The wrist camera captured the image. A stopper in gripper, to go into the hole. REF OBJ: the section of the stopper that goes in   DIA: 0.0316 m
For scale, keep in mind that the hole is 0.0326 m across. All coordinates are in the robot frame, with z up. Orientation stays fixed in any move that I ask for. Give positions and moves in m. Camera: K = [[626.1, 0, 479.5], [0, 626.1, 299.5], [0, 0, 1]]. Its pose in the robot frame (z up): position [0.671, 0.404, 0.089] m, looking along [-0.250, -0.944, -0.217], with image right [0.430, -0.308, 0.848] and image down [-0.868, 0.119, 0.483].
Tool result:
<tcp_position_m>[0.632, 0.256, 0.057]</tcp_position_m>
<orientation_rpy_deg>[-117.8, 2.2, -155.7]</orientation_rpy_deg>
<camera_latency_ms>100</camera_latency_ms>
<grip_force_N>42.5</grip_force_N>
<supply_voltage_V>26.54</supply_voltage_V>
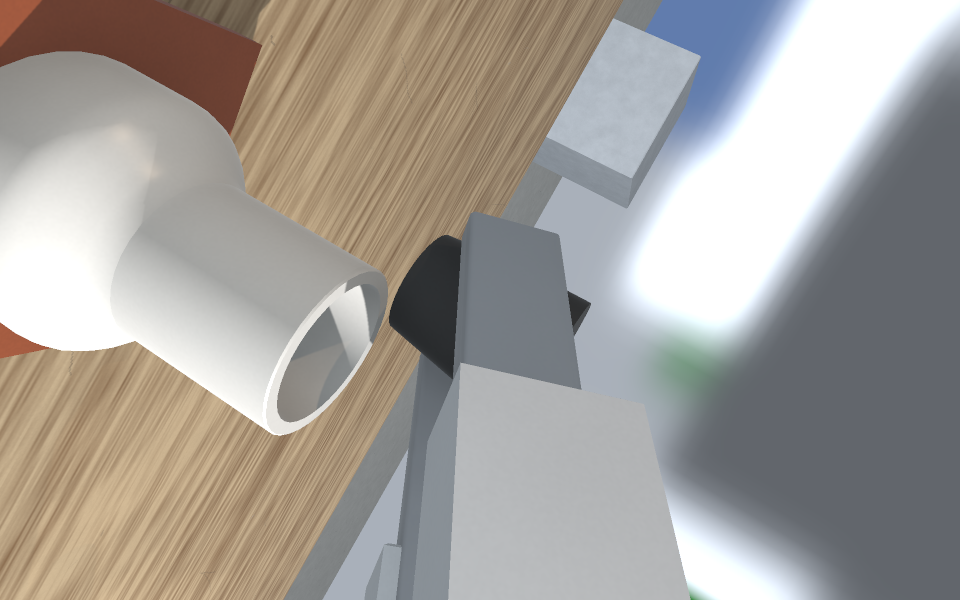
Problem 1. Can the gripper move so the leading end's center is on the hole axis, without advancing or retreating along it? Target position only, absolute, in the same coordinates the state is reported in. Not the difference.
[0.618, 0.287, 0.057]
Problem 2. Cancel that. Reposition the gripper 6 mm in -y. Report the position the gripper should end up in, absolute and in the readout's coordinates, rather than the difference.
[0.632, 0.250, 0.057]
